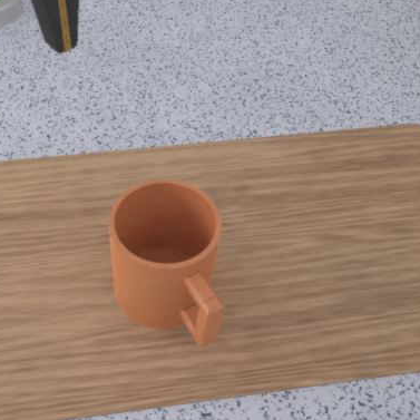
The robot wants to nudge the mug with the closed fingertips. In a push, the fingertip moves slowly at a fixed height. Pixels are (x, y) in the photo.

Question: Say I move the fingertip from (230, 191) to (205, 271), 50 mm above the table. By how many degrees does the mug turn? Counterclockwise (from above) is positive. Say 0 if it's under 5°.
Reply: -31
